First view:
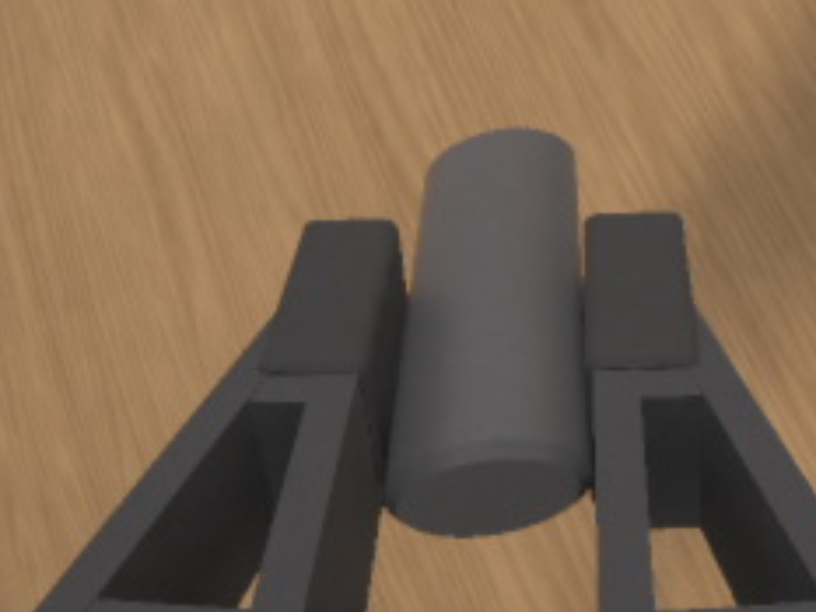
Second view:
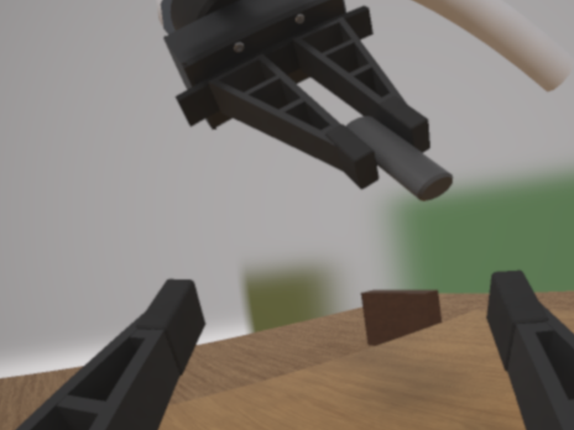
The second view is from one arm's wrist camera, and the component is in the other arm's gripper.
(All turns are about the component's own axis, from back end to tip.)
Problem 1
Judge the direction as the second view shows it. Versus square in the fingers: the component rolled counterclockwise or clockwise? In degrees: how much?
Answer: Clockwise, 14°

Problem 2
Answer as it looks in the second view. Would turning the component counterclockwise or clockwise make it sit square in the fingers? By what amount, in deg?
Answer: Counterclockwise, 14°

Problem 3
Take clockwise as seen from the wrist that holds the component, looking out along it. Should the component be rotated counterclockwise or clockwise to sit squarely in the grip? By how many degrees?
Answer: Clockwise, 14°

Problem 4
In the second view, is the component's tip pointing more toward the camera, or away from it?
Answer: Toward

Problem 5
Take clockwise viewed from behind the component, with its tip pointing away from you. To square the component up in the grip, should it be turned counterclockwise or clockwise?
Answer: Clockwise
